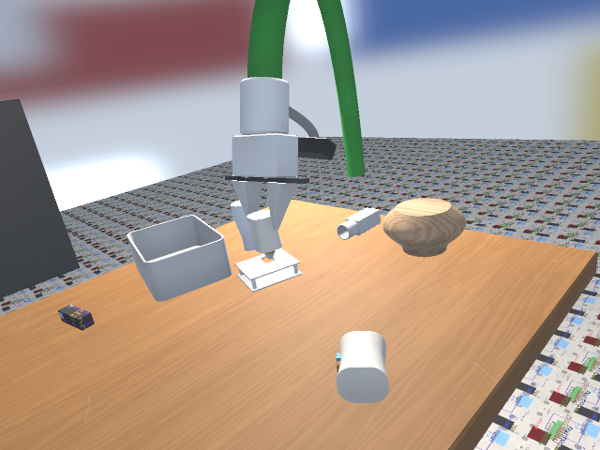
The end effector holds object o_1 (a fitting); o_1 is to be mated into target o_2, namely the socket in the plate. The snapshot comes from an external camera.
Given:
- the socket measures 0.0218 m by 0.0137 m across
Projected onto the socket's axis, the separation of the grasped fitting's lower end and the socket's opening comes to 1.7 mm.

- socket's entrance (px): (267, 259)
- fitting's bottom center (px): (270, 258)
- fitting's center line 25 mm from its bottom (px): (266, 240)
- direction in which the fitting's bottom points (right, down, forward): [0.17, 0.94, 0.30]
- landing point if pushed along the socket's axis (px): (270, 259)
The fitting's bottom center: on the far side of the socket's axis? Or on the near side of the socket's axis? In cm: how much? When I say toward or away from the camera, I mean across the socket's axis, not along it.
Can't tell exactly from this view: somewhere between 1.30 cm to the near side and 0.10 cm to the far side. I'd look again from closer, or from another side.
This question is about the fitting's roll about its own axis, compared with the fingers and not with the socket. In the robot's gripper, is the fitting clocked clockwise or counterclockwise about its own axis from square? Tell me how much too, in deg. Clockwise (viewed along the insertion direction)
Can't tell exactly from this view: probably between 28.0° clockwise and 2.0° counterclockwise. I'd look again from closer, or from another side.
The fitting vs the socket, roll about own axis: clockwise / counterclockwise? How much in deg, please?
Can't tell exactly from this view: somewhere between 23.0° clockwise and 7.0° counterclockwise. I'd look again from closer, or from another side.
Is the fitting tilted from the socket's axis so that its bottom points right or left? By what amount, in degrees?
1.2° right
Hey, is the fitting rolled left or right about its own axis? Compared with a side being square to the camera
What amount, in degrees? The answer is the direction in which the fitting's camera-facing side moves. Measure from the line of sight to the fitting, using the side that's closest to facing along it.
Hard to tell from this view: probably between 4.0° right and 33.0° right. A closer look or another angle would help.
